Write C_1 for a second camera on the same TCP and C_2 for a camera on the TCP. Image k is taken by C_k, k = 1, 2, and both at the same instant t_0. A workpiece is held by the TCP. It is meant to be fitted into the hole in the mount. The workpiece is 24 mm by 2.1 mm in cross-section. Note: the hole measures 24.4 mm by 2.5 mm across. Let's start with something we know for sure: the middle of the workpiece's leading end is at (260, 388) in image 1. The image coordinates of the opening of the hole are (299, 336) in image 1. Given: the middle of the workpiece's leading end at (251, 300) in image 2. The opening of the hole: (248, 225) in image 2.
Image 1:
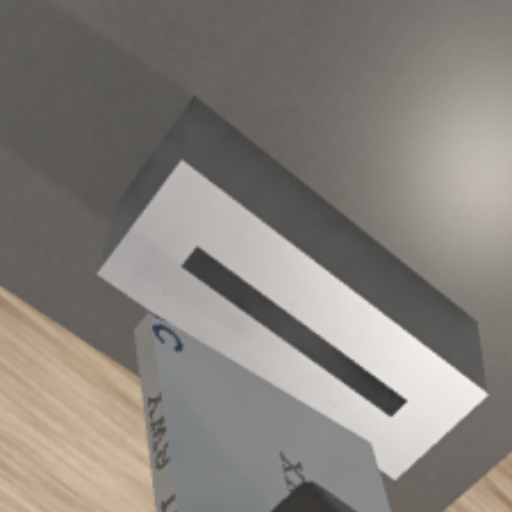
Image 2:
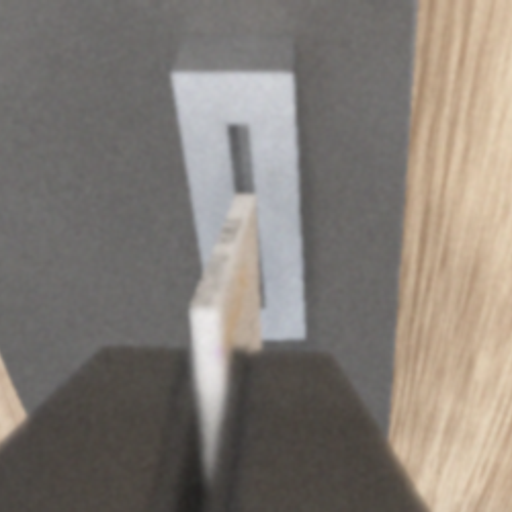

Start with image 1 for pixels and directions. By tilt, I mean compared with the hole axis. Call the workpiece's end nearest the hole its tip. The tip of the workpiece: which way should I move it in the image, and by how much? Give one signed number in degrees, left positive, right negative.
-10°
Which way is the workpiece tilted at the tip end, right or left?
Left
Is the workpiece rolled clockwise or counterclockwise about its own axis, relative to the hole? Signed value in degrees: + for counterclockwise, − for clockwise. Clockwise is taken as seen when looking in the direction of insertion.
-2
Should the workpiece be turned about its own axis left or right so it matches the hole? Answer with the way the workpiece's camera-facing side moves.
Left
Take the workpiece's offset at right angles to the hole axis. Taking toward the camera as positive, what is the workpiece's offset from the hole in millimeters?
1.6 mm
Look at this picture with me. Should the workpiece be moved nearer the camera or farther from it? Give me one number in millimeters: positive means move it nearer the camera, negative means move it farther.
-1.6 mm
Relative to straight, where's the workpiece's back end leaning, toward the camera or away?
It's leaning away from the camera.
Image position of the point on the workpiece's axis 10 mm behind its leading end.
(277, 471)
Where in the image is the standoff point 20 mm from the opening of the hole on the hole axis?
(294, 472)
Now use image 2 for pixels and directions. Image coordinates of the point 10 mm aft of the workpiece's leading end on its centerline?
(242, 335)
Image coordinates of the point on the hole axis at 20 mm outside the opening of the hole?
(239, 319)
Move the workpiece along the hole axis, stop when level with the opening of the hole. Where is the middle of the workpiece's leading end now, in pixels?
(254, 251)
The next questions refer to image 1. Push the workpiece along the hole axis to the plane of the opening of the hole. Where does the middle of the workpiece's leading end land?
(265, 318)
